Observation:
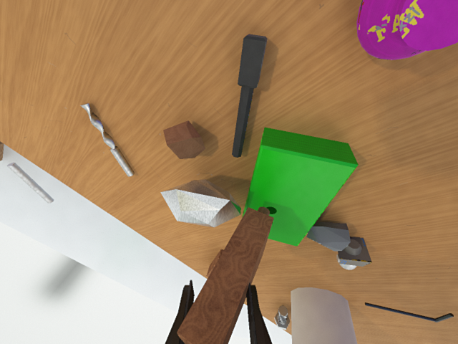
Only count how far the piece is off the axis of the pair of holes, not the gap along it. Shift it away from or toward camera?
Away

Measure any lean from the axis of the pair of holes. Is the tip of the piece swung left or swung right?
It's swung right.

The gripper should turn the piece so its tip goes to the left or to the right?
So the tip goes to the left.

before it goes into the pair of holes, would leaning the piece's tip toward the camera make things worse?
no

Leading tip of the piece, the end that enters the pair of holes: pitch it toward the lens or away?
Toward the lens

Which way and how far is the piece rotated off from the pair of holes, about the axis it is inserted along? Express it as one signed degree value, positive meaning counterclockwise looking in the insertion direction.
+5°

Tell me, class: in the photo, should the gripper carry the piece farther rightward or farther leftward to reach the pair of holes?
It should carry it farther rightward.

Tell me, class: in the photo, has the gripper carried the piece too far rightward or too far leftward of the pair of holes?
It has carried it too far leftward.

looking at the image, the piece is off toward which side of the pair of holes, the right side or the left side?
the left side
